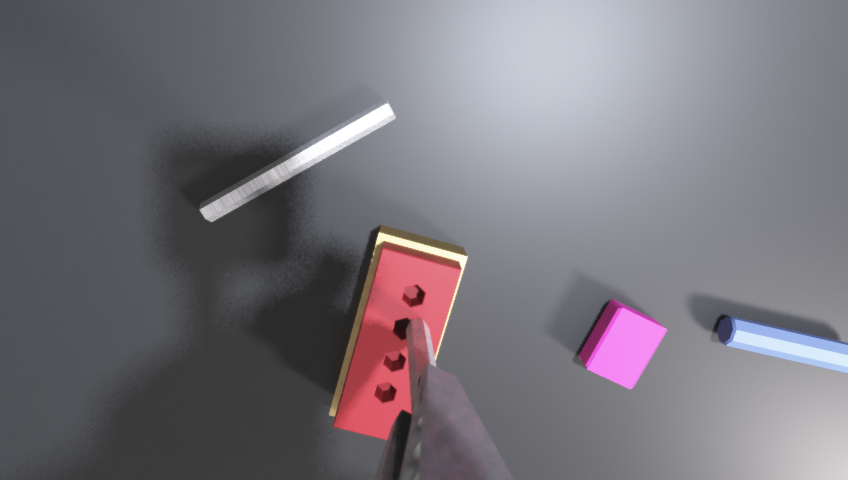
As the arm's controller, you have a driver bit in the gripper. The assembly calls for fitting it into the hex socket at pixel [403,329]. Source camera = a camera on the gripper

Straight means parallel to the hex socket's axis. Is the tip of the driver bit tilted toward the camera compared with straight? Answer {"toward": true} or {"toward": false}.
{"toward": false}
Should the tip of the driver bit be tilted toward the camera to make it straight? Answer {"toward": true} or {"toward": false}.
{"toward": true}
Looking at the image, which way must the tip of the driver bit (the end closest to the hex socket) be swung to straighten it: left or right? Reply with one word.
right
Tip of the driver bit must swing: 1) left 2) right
2
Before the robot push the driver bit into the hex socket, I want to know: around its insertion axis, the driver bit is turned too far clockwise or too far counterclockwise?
Too far clockwise
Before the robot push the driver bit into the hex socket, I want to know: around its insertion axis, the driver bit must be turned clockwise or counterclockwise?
Counterclockwise
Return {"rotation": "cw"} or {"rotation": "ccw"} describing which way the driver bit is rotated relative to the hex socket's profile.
{"rotation": "cw"}
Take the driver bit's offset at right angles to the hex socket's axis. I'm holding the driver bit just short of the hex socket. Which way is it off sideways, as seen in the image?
Right.
